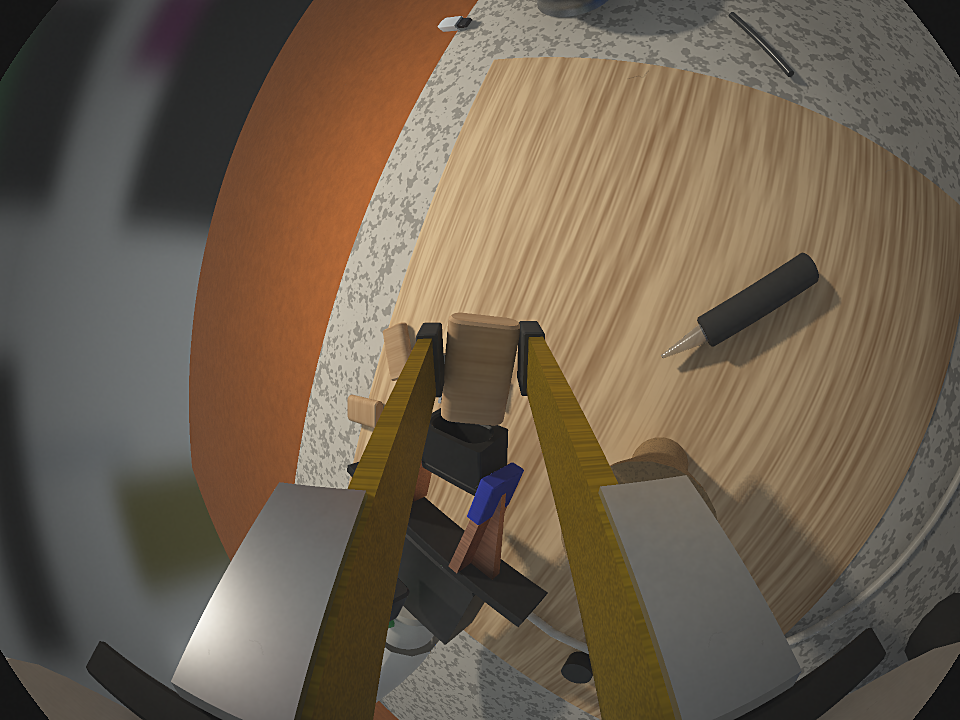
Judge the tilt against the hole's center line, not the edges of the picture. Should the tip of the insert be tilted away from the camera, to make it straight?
No
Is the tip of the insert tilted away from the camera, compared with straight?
Yes
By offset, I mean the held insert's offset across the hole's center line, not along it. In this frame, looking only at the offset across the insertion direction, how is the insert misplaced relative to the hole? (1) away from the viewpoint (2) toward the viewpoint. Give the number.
2
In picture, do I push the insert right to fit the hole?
No
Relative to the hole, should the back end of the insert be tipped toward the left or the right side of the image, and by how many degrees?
Toward the left side, 7 degrees
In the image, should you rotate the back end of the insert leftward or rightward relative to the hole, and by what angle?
Leftward, 7°
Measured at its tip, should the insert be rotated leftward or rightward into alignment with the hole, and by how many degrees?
Rightward, 7°
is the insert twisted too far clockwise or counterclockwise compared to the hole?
counterclockwise
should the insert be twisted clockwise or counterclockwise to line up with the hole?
clockwise
